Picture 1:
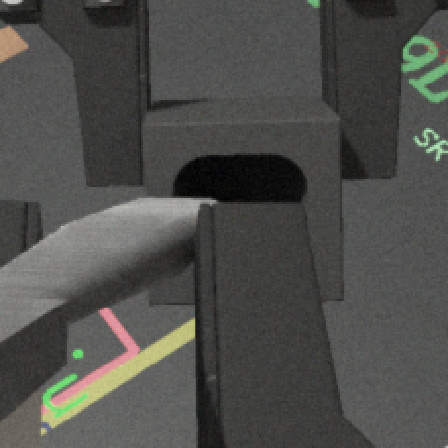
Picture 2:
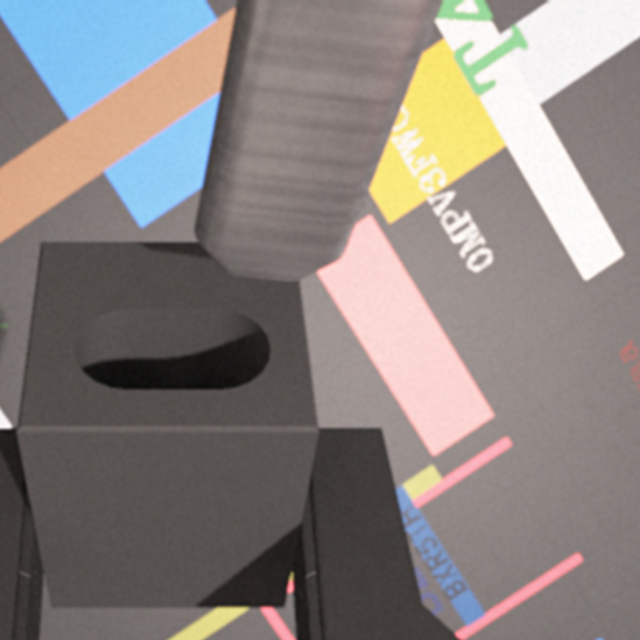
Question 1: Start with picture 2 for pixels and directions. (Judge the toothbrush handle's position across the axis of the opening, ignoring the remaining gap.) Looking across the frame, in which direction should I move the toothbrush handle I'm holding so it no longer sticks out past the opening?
To the left.

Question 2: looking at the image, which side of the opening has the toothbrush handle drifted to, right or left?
right

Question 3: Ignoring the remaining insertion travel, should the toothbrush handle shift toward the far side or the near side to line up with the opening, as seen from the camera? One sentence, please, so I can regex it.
It should shift toward the near side.

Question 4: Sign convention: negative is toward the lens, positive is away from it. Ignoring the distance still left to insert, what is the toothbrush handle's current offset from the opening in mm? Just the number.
2.0

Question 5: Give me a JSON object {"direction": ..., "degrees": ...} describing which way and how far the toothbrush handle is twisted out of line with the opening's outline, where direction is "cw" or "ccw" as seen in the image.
{"direction": "cw", "degrees": 2}

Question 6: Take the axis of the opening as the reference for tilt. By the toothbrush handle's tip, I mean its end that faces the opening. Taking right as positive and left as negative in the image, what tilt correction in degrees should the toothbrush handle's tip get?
7°

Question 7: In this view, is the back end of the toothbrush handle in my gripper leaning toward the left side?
No

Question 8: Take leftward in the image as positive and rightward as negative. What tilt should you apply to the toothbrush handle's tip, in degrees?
-7°

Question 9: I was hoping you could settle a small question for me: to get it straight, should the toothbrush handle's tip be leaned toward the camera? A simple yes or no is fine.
Yes

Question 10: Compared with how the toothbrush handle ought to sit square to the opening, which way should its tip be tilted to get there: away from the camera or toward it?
Toward it
